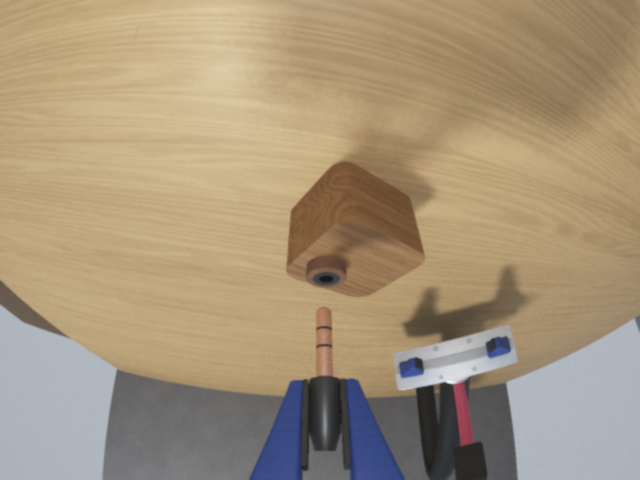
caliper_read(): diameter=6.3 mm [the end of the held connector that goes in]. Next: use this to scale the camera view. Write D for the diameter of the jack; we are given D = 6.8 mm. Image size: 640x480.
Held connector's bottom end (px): (323, 309)
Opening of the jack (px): (326, 279)
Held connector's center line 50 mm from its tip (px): (324, 432)
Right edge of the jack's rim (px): (333, 278)
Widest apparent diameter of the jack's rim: 15 px
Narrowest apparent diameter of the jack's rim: 7 px
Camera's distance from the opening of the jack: 14.1 cm
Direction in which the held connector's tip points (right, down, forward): [0.00, -0.76, 0.64]
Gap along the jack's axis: 18.6 mm
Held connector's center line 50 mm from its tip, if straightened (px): (324, 432)
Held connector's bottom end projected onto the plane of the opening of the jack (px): (323, 271)

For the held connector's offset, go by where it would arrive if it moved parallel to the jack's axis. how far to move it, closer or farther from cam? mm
farther, 7.0 mm

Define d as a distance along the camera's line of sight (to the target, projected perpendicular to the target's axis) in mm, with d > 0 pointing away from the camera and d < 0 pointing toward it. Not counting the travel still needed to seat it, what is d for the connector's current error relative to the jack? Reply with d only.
-7.0

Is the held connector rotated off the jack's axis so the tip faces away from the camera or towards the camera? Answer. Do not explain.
Away

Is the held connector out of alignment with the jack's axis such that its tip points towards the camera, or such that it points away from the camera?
Away
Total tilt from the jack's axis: 3°
